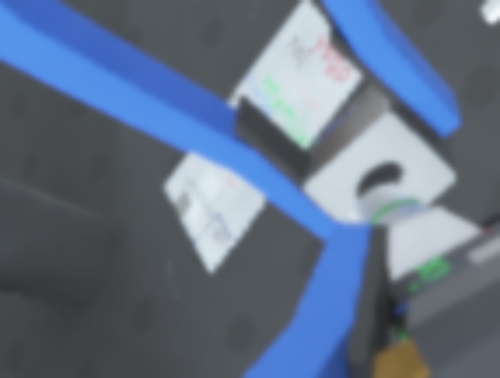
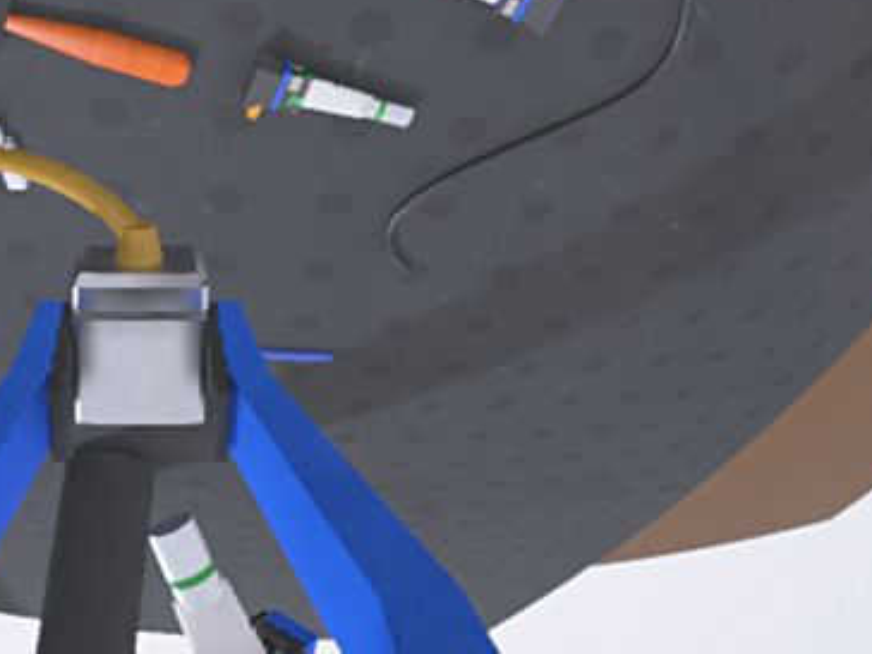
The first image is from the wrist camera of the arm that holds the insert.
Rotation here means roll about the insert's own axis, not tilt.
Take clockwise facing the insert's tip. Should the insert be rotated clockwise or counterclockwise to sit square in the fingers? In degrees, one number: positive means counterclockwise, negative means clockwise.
26
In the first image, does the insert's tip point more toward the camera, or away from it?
away
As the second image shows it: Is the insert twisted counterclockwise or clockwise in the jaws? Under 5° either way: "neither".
clockwise
